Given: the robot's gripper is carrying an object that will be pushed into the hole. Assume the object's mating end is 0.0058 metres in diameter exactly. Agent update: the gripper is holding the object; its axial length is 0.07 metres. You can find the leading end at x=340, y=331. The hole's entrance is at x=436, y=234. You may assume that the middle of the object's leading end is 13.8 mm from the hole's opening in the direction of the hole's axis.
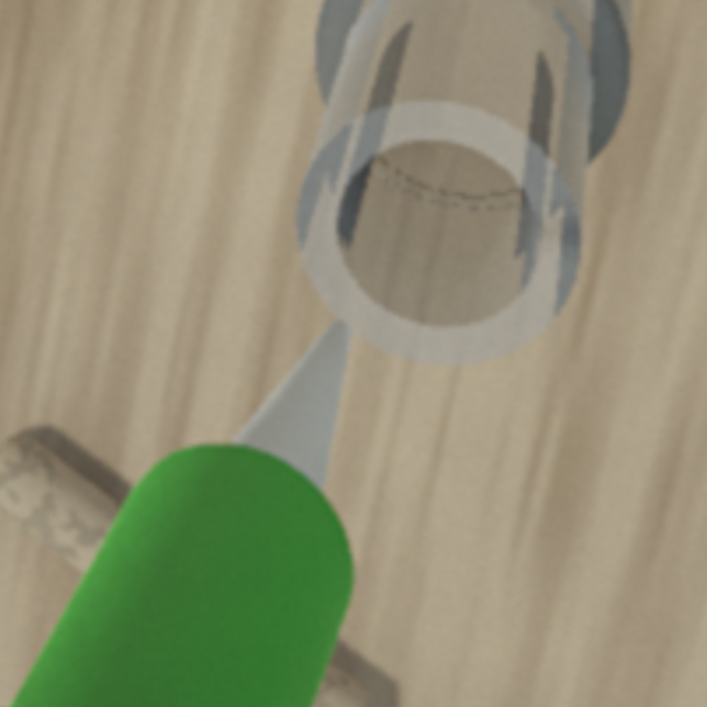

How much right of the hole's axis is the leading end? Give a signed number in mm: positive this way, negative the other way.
-4

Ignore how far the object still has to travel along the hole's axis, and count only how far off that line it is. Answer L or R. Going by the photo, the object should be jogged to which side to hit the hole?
R

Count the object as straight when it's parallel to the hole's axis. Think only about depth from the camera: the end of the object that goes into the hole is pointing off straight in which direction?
Away from the camera

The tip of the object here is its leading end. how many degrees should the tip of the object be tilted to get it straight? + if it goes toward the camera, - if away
+1.7°

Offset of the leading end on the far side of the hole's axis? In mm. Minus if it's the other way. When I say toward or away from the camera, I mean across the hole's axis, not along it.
0

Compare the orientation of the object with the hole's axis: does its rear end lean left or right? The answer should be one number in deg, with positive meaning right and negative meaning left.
-4.8

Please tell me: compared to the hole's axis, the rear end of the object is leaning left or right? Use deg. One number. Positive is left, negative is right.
4.8

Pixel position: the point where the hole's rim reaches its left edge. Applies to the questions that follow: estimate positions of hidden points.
x=338, y=207

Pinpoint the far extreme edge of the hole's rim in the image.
x=416, y=323

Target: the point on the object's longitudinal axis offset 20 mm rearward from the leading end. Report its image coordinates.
x=245, y=536

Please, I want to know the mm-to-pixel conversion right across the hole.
18.8

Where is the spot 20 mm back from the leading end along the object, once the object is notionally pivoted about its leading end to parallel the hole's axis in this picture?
x=281, y=561

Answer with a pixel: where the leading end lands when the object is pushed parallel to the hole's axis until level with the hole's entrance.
x=371, y=210

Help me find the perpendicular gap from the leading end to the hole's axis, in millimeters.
4 mm
